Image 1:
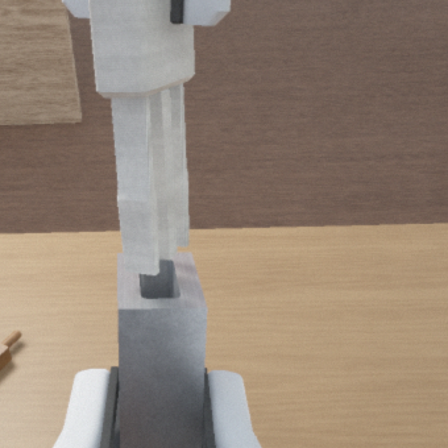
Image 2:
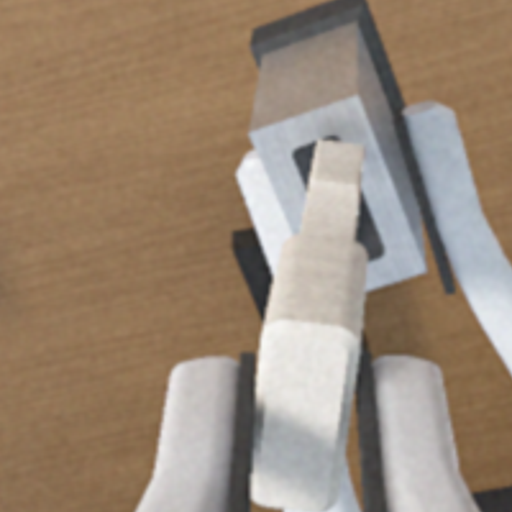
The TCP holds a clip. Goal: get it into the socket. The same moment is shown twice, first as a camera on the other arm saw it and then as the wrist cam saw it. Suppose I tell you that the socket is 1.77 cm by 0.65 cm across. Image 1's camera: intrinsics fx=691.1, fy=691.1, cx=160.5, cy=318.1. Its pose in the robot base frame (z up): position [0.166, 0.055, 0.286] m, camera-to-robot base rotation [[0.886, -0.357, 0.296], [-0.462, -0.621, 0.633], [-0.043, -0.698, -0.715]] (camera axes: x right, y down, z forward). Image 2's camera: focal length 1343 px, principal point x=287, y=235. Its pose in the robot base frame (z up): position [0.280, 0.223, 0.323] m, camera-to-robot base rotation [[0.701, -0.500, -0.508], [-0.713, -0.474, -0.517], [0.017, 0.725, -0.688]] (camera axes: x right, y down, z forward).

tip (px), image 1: x=158, y=257
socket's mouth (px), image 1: x=158, y=277
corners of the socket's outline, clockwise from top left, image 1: x=137, y=259, x=173, y=259, x=181, y=298, x=141, y=299
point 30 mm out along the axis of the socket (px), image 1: x=160, y=96
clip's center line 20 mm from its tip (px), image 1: x=151, y=140
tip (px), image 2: x=334, y=199
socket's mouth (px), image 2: x=339, y=204
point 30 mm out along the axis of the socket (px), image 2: x=337, y=327
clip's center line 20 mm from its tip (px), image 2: x=322, y=282
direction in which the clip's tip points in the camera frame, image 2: [0.10, -0.47, 0.88]
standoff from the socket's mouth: 3.0 mm
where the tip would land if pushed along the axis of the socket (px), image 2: x=334, y=189
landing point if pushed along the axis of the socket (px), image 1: x=158, y=273
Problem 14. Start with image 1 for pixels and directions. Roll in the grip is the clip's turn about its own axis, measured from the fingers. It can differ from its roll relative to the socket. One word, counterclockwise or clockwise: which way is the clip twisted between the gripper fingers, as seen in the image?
clockwise
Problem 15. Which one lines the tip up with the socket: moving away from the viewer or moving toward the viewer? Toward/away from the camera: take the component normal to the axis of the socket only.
toward
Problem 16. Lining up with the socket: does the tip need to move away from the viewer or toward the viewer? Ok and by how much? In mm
toward, 2.0 mm
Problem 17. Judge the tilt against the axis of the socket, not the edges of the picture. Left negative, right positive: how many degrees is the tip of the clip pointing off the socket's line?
3.7°
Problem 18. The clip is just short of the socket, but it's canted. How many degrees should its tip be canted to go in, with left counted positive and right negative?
+3.7°
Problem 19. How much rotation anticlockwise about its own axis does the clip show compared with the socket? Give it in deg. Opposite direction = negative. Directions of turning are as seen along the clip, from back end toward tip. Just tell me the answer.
-26.8
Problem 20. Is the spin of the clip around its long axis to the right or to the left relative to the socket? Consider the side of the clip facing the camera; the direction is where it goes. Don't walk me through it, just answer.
left
